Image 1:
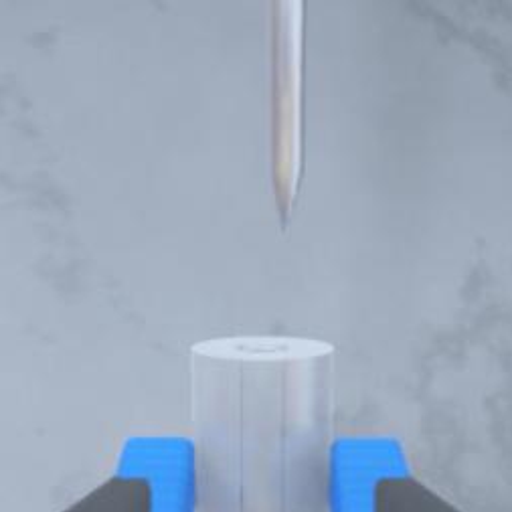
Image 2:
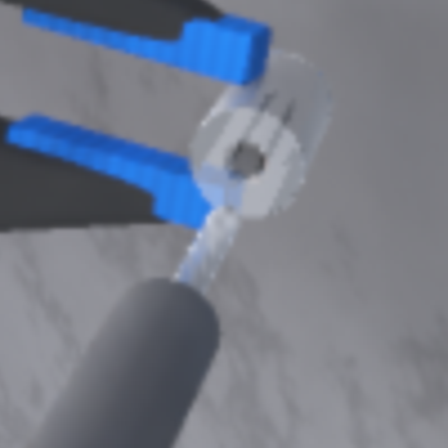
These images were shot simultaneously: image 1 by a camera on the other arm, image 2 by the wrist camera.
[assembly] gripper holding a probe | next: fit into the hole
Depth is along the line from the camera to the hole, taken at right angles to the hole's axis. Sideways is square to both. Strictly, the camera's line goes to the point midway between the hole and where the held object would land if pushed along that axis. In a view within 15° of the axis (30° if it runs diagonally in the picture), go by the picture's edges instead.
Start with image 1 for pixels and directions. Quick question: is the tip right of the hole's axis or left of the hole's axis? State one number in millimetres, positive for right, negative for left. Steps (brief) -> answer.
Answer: Tip at (283, 234), hole at (262, 347)
Gap along the axis ≈ 11.0 mm
Pushed straight in, it lands at (282, 346)
Its miss has a component of 20.4 px right
Scale that way ≈ 9.98 px/mm
Offset = 20.4 / 9.98 = 2.0 mm
Answer: +2.0
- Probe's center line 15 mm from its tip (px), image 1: (285, 65)
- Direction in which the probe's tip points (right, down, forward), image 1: [0.00, 0.95, 0.31]
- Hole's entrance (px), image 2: (246, 163)
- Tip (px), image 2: (232, 206)
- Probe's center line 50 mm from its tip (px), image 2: (145, 367)
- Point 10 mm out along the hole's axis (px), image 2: (233, 187)
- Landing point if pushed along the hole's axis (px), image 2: (246, 179)
